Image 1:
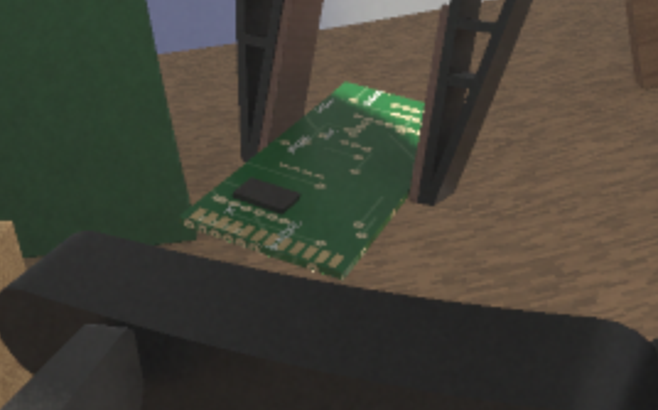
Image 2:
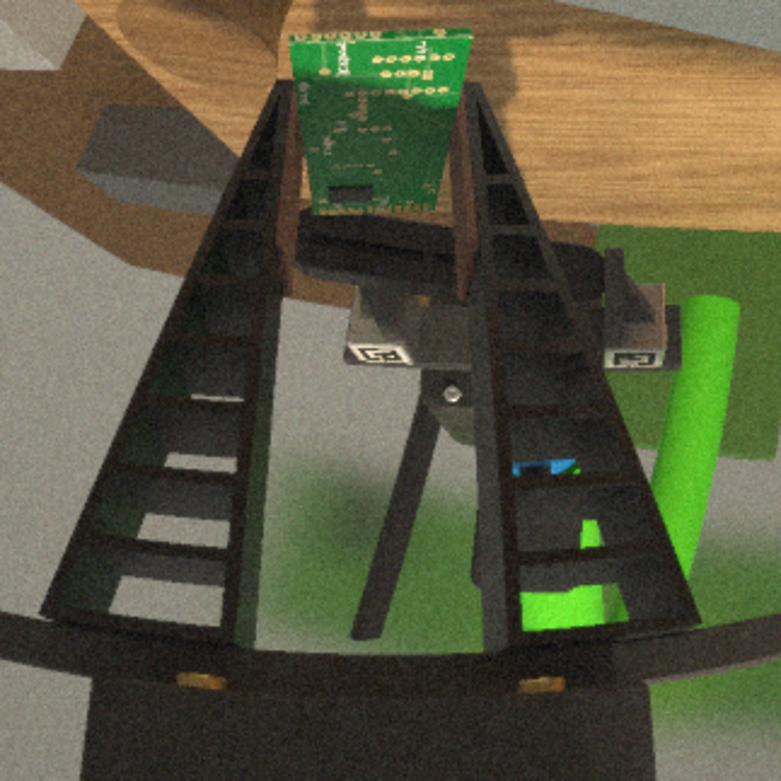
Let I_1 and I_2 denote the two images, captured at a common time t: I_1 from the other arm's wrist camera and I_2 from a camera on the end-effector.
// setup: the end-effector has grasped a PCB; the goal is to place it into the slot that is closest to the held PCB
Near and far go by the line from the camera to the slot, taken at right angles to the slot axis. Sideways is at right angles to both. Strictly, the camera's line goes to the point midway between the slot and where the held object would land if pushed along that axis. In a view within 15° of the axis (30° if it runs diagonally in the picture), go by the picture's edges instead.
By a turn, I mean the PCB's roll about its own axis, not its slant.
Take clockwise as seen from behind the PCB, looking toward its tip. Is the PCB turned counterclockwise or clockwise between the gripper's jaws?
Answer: Counterclockwise
